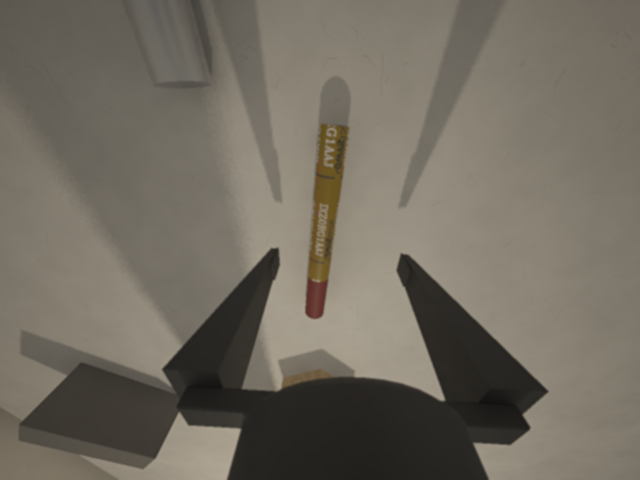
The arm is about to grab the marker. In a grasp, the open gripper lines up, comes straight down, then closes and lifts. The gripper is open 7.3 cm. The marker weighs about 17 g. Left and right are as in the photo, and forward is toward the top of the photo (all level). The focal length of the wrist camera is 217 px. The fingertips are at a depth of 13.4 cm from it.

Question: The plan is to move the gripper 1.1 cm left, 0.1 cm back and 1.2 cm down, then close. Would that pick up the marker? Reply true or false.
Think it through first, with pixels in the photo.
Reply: Open fingertips: (266, 246) and (375, 252)
Their height above the table: 1.4 cm
Way in: clear.
The fingers overlap it by 0.2 cm from their tips.
They meet a corner or a slope.
That's too steep for friction to hold.
Answer: false

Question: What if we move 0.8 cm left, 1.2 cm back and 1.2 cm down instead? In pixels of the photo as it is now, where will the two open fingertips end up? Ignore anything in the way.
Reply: (274, 259) and (378, 264)
